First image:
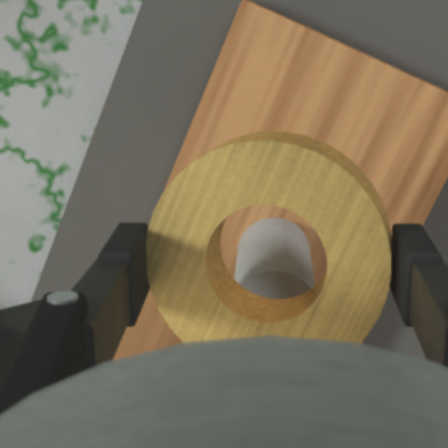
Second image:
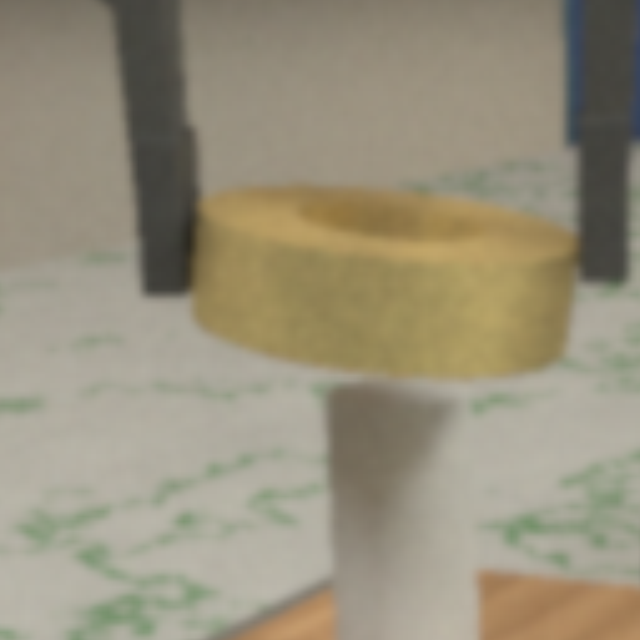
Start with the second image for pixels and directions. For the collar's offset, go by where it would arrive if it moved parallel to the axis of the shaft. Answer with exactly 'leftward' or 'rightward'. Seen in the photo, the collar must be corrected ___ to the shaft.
rightward
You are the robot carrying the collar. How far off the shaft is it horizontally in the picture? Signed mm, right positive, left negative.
-2.4 mm
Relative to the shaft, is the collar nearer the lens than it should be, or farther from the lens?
Nearer
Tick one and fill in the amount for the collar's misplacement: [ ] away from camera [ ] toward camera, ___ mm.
Toward camera, 21.0 mm
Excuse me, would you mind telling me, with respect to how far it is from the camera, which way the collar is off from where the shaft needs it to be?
Too near the camera
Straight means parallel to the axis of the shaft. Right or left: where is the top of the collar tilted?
right
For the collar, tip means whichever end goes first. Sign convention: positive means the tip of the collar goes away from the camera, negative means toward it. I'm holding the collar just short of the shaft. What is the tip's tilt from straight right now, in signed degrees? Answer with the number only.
4
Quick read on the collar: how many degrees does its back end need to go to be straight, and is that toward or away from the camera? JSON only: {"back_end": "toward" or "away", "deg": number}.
{"back_end": "away", "deg": 4}
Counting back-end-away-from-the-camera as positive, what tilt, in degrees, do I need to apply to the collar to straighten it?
4 degrees
